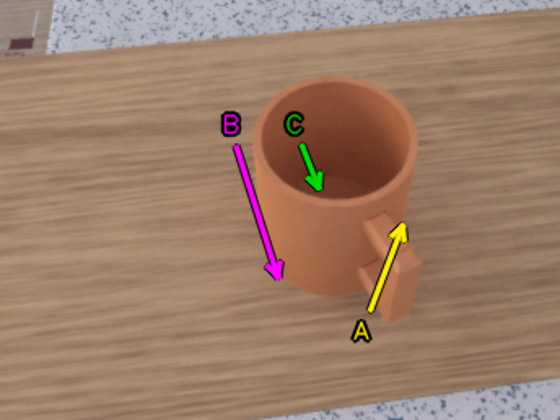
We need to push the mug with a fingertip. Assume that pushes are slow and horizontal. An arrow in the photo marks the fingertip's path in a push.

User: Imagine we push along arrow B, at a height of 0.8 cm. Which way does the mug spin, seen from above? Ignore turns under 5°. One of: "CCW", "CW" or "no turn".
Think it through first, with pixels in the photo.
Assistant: The push goes from [236, 147] to [277, 276].
In the photo, it goes mostly down.
The center of mass is at [338, 205]. Projected to the push's height, it's at [336, 233].
The push's line passes left of the center of mass.
Pushing down, left of the center of mass, turns it counterclockwise.
Answer: CCW
